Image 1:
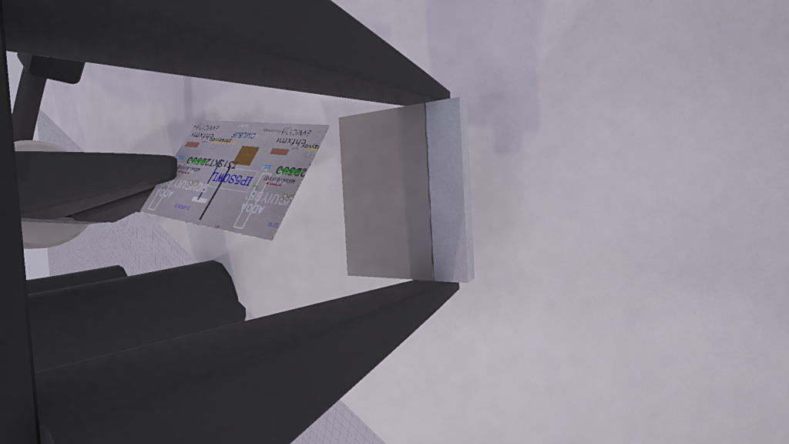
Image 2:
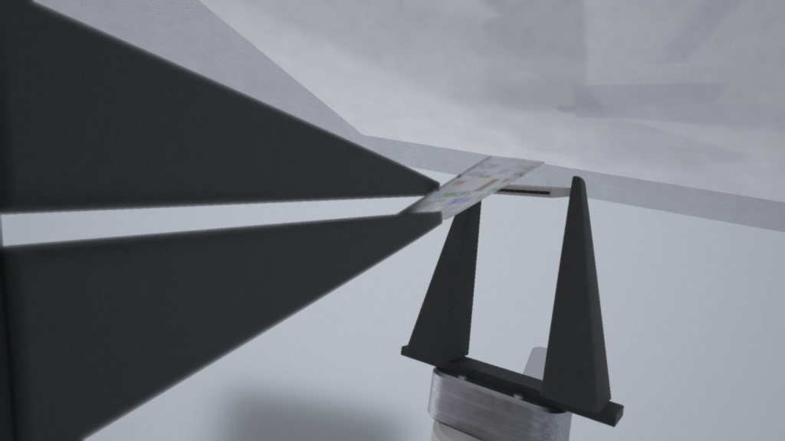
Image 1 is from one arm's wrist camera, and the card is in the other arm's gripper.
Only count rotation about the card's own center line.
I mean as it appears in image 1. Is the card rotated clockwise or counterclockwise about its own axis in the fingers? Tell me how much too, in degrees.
25.8 degrees clockwise
